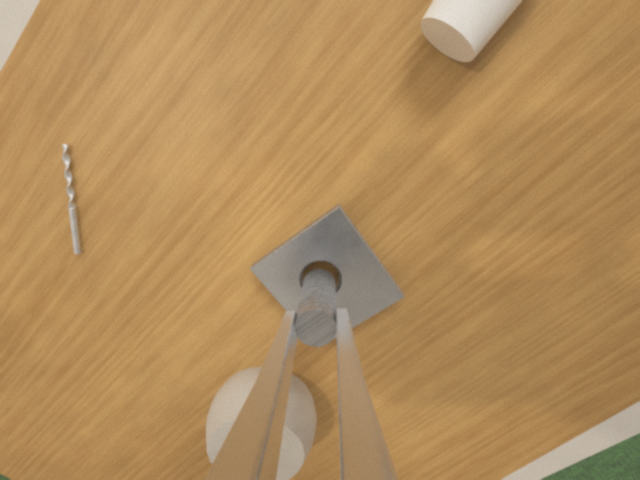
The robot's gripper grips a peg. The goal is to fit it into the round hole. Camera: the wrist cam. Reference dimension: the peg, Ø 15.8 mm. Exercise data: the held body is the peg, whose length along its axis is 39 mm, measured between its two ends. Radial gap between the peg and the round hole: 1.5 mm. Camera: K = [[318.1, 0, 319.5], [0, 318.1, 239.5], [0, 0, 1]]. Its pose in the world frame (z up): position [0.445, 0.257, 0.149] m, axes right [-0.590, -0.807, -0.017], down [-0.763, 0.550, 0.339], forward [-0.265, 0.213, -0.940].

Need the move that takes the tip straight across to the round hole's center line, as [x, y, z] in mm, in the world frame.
[1.1, -1.7, 0.0]
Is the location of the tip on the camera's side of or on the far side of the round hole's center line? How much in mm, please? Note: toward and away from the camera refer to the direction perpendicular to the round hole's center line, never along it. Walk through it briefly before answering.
Tip at (319, 283), round hole at (320, 280)
Gap along the axis ≈ 0.5 mm
Pushed straight in, it lands at (319, 283)
Its miss has a component of 3.4 px away from the camera
Scale that way ≈ 1.82 px/mm
Offset = 3.4 / 1.82 = 1.9 mm
=> far side, 1.9 mm
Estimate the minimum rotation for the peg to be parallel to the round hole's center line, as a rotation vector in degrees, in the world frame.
[-1, -2, 0]
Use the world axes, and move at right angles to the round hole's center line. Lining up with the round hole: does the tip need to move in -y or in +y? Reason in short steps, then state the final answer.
Move right ≈ 0.7 mm, along [-0.62, -0.79, 0.00]
Move away from the camera ≈ -1.9 mm, along [-0.79, 0.62, 0.00]
y: 0.7 × -0.79 + -1.9 × 0.62 = -1.7 mm
=> -y
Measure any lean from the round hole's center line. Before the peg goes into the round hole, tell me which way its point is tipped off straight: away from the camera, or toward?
Away
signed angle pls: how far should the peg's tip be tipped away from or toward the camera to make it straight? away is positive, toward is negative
-2°
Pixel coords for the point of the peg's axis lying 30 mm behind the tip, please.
(316, 316)
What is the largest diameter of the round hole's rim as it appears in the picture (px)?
38 px
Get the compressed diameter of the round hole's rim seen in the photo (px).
34 px
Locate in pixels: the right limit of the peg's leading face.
(335, 284)
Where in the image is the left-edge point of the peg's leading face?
(303, 283)
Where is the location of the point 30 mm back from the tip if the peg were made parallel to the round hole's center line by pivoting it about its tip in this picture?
(317, 318)
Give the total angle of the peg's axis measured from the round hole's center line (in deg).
2 degrees
